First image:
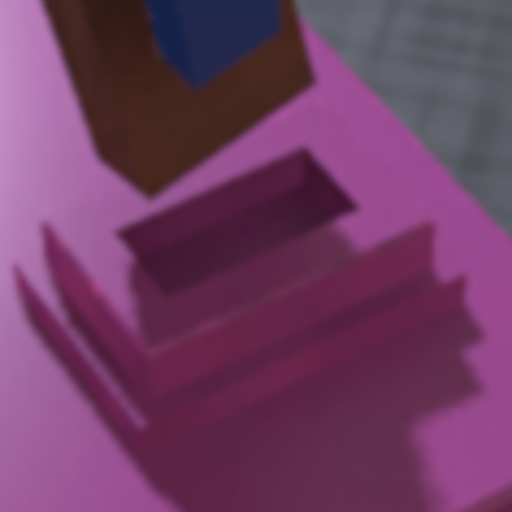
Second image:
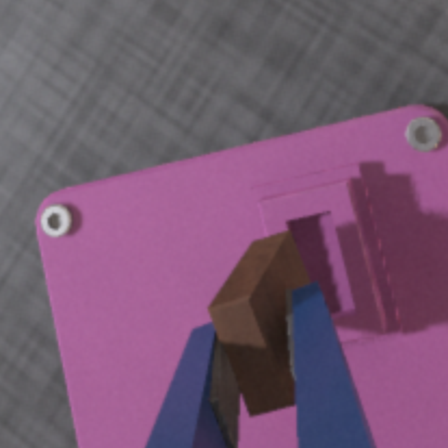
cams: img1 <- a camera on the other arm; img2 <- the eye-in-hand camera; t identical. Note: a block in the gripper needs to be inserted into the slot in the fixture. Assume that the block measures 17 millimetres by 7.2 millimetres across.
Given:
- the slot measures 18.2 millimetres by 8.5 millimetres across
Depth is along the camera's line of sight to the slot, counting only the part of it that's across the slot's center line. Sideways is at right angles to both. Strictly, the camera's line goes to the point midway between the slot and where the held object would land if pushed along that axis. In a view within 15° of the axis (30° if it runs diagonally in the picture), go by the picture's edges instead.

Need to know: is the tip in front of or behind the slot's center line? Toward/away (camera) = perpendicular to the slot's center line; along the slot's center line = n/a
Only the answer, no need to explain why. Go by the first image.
behind
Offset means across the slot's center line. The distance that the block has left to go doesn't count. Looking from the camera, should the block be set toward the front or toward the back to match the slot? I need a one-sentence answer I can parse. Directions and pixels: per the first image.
It should be set toward the front.
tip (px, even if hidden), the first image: (208,125)
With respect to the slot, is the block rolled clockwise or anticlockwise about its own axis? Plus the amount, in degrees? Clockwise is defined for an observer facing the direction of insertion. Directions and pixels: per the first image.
6.4° anticlockwise
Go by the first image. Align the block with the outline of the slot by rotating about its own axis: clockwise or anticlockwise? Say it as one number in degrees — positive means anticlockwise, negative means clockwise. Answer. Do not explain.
-6.4
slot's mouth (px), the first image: (237,219)
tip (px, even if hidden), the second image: (289,280)
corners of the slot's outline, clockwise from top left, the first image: (112,231), (304,145), (361,208), (166,298)
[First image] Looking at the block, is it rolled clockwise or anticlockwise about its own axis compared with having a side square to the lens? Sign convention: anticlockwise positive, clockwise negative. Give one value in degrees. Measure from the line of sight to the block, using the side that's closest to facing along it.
25.5
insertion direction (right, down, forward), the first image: [0.03, 0.64, 0.77]
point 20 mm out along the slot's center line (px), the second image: (305,297)
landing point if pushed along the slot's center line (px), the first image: (210,183)
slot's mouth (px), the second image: (320,267)
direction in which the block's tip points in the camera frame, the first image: [0.23, 0.64, 0.73]
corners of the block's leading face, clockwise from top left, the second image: (256,241), (288,231), (323,319), (290,328)
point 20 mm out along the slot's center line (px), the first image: (233,33)
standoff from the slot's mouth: 6.6 mm
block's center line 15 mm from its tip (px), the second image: (268,322)
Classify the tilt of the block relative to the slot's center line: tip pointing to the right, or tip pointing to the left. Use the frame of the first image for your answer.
right
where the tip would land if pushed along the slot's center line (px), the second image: (295,271)
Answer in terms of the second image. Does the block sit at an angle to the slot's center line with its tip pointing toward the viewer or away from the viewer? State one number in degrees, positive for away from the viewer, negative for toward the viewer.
-11.6
